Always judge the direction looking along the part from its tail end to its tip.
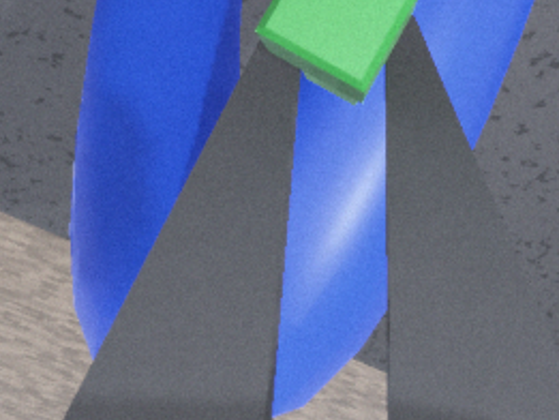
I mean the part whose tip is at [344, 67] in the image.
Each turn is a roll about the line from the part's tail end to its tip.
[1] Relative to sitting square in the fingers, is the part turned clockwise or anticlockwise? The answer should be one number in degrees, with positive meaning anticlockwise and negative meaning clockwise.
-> -28
